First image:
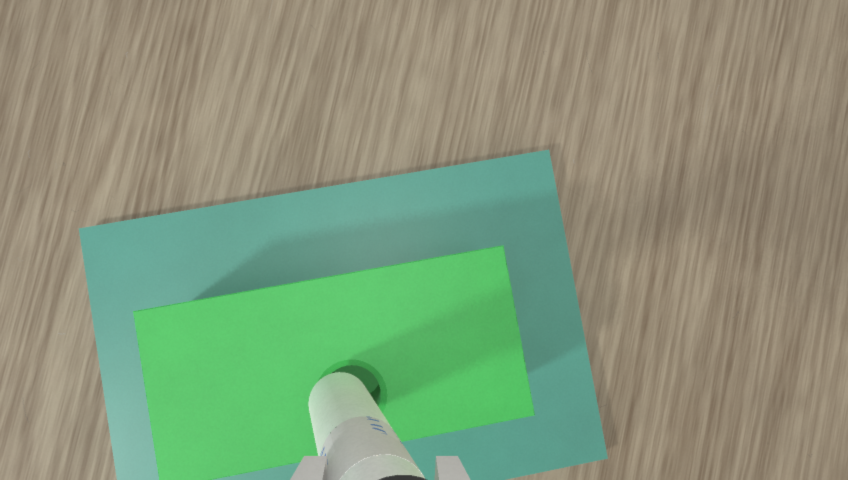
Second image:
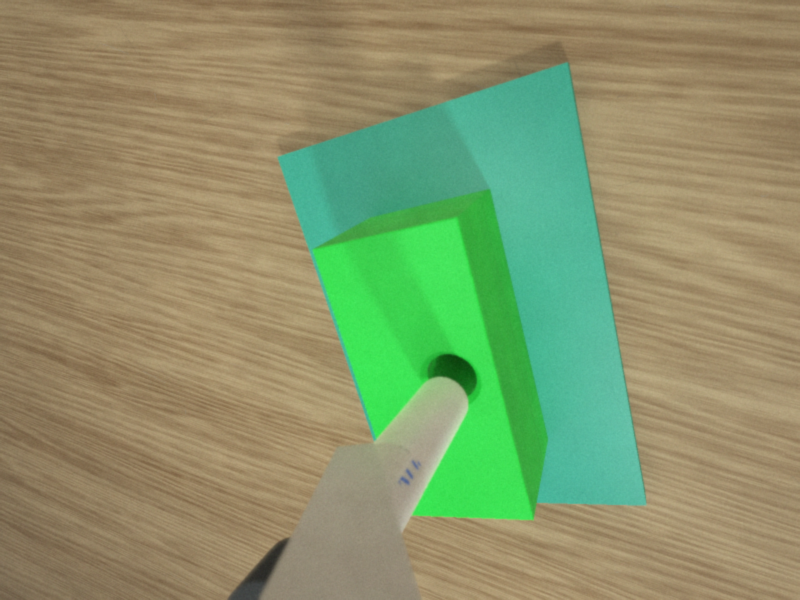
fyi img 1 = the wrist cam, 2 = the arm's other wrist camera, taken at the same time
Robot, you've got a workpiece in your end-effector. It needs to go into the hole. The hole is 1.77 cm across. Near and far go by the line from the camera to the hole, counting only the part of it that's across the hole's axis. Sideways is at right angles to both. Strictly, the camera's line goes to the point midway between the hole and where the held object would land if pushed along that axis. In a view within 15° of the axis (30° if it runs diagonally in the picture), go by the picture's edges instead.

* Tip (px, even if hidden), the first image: (338, 401)
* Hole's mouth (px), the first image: (351, 396)
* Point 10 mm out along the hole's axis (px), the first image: (349, 403)
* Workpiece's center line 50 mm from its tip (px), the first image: (362, 459)
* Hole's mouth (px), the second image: (450, 379)
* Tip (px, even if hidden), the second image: (443, 400)
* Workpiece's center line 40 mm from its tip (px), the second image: (403, 458)
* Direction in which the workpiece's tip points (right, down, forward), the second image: [0.33, -0.19, 0.92]
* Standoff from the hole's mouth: 8.3 mm
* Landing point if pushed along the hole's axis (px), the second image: (450, 387)
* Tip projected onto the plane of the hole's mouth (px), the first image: (340, 395)
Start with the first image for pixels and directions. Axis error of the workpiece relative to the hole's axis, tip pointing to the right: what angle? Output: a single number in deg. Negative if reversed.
-10
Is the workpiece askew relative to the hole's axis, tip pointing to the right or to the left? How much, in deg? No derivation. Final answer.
Left, 10°
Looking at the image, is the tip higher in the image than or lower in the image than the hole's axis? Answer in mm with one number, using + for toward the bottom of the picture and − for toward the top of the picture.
-0.2
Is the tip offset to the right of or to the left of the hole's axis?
Left
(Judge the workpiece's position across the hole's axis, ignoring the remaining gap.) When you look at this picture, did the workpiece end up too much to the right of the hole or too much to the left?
left
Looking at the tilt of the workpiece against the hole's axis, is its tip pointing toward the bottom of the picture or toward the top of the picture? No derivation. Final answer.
Up
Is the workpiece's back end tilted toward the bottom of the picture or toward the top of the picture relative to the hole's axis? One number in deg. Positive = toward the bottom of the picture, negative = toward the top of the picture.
2
